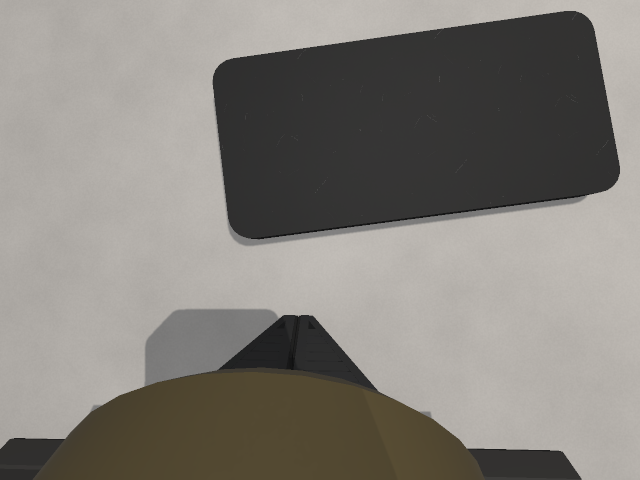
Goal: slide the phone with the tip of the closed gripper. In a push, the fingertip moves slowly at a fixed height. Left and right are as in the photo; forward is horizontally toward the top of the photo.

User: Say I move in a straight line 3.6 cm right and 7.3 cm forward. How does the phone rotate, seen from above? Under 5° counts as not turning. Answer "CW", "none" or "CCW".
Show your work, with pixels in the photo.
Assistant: The push goes from (298, 327) to (390, 138).
In the photo, it goes mostly up.
The center of mass is at (408, 128).
The push's line passes left of the center of mass.
Pushing up, left of the center of mass, turns it clockwise.
Answer: CW

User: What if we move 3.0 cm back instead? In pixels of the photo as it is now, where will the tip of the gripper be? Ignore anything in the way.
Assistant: (298, 407)
